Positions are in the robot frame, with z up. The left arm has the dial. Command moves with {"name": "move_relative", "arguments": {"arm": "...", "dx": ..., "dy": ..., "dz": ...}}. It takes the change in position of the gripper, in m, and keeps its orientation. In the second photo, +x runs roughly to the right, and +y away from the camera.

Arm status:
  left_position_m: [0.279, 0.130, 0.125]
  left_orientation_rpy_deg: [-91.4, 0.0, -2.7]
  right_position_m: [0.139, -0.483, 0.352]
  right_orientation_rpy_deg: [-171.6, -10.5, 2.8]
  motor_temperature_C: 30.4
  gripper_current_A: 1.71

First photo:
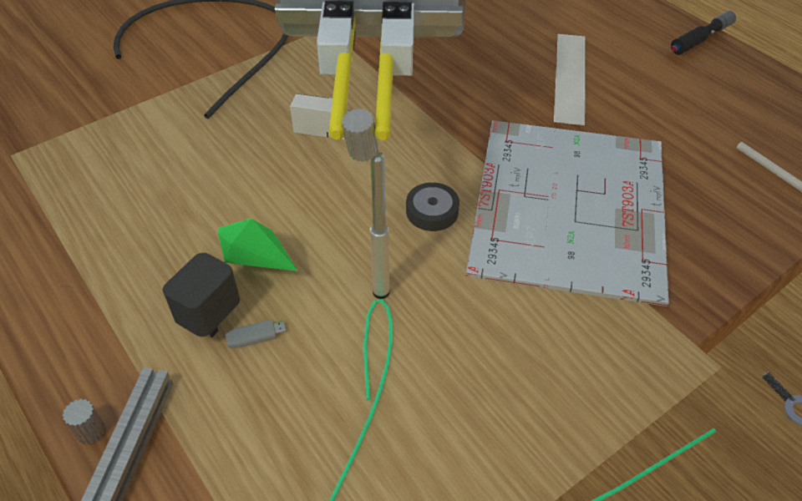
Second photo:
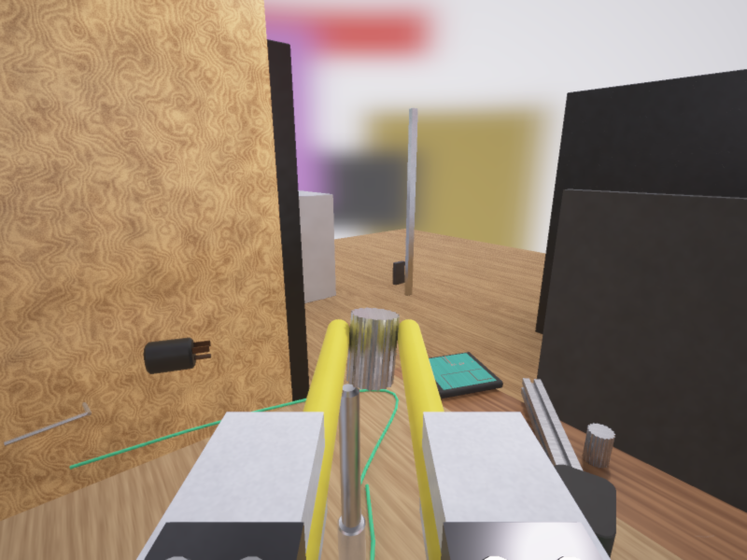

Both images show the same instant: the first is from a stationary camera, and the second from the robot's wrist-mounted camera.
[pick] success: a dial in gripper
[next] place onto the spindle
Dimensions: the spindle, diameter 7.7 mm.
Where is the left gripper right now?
[0.279, 0.130, 0.125]
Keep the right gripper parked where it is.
{"name": "move_relative", "arguments": {"arm": "right", "dx": 0.000, "dy": 0.000, "dz": 0.000}}
